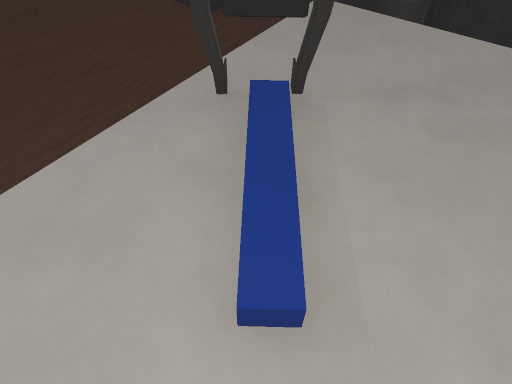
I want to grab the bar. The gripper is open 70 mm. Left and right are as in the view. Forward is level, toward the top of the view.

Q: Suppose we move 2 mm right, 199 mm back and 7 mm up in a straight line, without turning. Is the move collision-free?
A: Yes.
